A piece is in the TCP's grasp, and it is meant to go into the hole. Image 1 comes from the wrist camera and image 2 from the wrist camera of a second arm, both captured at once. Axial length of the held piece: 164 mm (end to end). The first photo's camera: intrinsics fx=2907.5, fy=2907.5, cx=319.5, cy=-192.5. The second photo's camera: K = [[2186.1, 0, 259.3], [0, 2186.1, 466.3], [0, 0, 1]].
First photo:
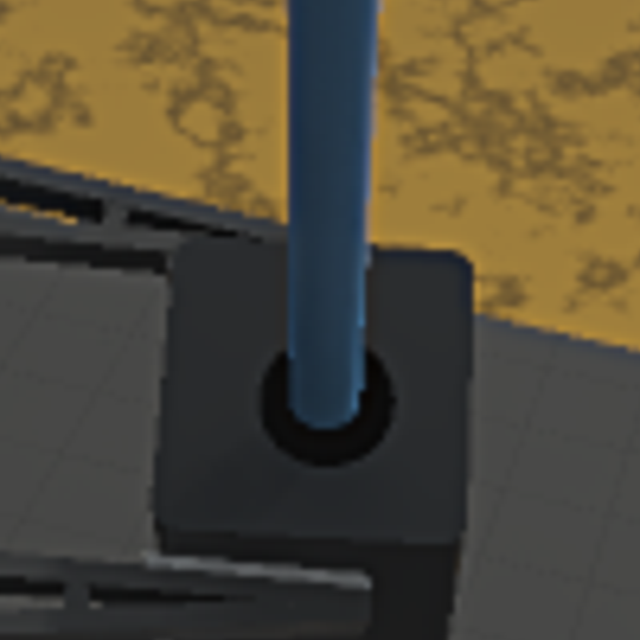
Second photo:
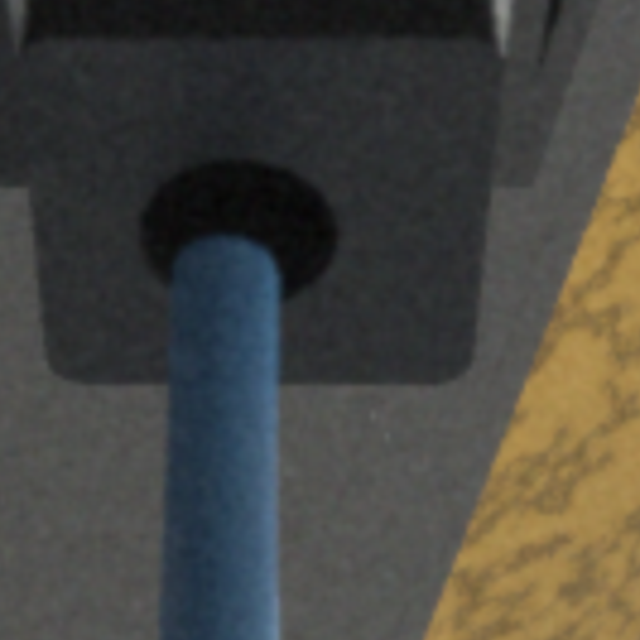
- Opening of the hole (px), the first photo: (326, 400)
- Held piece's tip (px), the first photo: (324, 395)
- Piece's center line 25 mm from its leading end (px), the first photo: (326, 298)
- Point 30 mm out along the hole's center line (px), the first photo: (328, 284)
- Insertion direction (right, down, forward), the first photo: [0.00, 0.52, 0.86]
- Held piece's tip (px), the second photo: (223, 275)
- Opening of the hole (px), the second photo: (237, 237)
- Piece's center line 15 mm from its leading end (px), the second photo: (221, 447)
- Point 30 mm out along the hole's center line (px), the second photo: (234, 594)
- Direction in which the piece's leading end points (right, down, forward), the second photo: [0.00, -0.75, 0.66]
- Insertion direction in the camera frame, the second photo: [0.00, -0.75, 0.67]
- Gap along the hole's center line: 3.8 mm
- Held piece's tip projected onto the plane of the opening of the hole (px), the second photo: (224, 235)
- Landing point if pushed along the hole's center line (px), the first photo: (324, 409)
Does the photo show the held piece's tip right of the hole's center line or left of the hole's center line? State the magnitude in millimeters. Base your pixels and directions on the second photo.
0.9 mm left
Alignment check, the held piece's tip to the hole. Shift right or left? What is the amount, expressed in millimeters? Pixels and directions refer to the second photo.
0.9 mm right
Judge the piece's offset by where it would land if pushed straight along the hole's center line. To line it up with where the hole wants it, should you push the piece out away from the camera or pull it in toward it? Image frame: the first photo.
Push out
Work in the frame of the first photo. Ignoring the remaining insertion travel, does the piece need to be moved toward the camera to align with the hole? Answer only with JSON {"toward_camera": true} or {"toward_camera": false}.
{"toward_camera": false}
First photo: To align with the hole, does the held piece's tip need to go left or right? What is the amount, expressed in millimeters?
0.2 mm right
